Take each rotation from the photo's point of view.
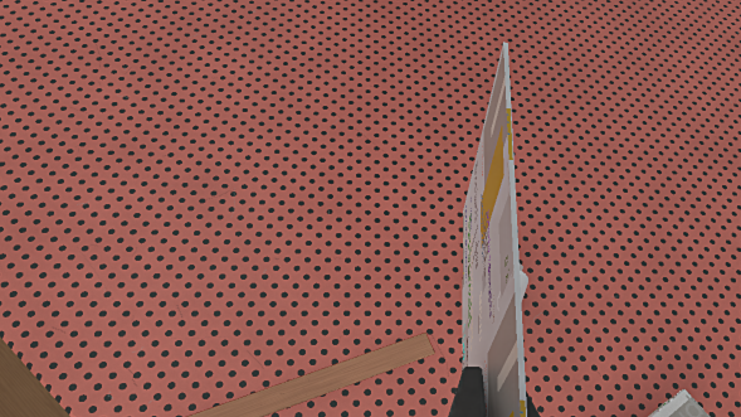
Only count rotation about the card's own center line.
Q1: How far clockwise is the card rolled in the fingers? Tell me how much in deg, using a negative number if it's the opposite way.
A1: 8
